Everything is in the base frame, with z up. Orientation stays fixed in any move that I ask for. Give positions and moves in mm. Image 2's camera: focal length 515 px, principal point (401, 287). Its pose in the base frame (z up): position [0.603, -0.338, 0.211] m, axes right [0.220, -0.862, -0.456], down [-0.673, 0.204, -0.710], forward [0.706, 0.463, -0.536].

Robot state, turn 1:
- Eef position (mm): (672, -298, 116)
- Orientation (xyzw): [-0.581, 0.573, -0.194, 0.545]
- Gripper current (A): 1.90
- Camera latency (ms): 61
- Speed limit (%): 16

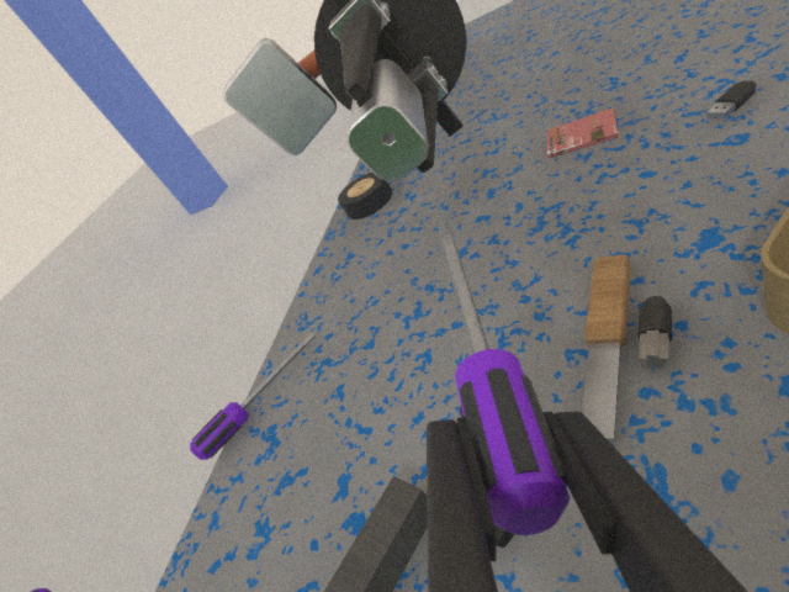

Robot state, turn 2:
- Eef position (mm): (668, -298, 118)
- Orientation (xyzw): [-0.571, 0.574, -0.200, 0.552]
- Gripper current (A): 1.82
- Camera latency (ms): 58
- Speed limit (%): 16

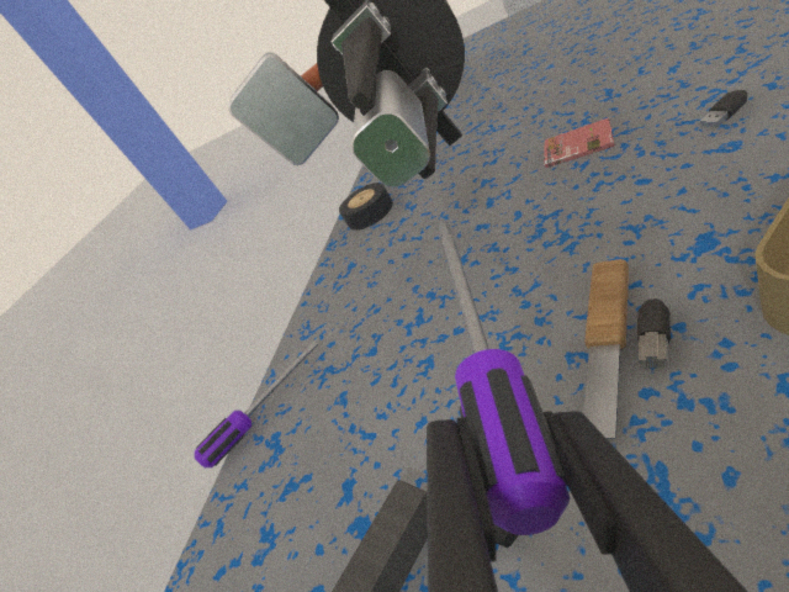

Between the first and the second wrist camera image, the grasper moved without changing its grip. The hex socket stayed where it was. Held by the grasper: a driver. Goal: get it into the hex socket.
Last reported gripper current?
1.82 A
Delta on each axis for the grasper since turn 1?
(-4, 0, 2)
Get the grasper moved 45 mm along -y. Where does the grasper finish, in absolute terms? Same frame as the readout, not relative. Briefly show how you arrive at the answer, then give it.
Now at (668, -298, 118)
Move by (0, -45, 0)
x: 668 + 0 = 668
y: -298 - 45 = -343
z: 118 + 0 = 118
Final answer: (668, -343, 118)
